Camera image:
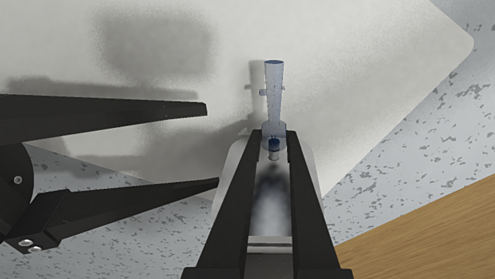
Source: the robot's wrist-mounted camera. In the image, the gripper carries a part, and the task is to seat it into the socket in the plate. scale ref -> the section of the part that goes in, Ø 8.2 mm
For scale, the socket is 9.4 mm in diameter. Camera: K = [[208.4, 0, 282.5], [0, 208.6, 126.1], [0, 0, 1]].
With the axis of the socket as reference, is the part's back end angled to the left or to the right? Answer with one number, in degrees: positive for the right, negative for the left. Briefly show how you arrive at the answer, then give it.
Tip at x=274, y=156
50 mm back along its center line: x=274, y=94
If it were straight, that would be at x=276, y=97
The difference has a component of 2.5 px to the left
At about 1.57 px/mm, that's 2.5 / 1.57 = 1.6 mm
Its back end leans asin(1.6 / 50) = 2° that way, so its tip points to the right
So: -2
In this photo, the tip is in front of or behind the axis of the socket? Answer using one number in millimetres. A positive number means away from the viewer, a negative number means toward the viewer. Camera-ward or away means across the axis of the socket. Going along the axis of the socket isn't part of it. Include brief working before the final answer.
Tip at x=274, y=156, socket at x=273, y=156
Gap along the axis ≈ 4.9 mm
Pushed straight in, it lands at x=273, y=161
Its miss has a component of 5.2 px toward the viewer
Scale that way ≈ 0.88 px/mm
Offset = 5.2 / 0.88 = 5.9 mm
So: -5.9
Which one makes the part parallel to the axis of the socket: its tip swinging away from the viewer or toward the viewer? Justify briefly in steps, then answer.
If it were straight, the part would be seen about 48° from end-on
It's seen about 53° from end-on
Its back end leans 53 - 48 = 5° away from the viewer, so its tip points toward the viewer
So: Away
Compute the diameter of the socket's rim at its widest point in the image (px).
12
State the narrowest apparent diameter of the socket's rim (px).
8
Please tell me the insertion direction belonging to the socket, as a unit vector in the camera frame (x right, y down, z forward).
[-0.05, 0.83, 0.56]
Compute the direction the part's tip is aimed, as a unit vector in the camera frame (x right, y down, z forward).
[-0.02, 0.88, 0.47]
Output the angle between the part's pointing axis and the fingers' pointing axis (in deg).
96
